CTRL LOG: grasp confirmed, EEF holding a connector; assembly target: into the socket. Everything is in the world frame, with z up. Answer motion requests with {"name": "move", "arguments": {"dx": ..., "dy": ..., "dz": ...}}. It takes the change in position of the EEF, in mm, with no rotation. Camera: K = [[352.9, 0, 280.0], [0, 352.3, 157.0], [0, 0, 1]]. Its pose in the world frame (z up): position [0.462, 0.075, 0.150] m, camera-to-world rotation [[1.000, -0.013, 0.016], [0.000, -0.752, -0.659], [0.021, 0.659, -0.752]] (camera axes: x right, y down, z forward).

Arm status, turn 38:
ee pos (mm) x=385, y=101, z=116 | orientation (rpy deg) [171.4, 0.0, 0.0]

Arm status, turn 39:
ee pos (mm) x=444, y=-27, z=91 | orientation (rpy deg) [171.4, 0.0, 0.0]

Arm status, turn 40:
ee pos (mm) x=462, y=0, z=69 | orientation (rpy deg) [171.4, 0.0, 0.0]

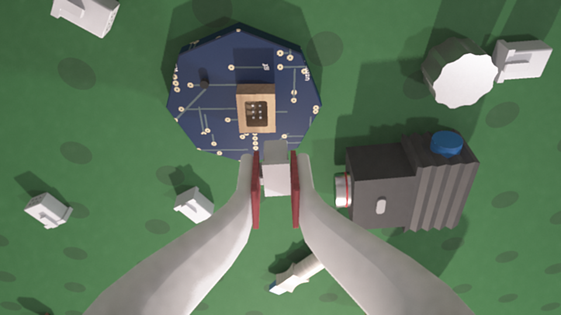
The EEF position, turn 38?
x=385, y=101, z=116
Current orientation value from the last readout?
[171.4, 0.0, 0.0]
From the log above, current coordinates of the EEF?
x=462, y=0, z=69
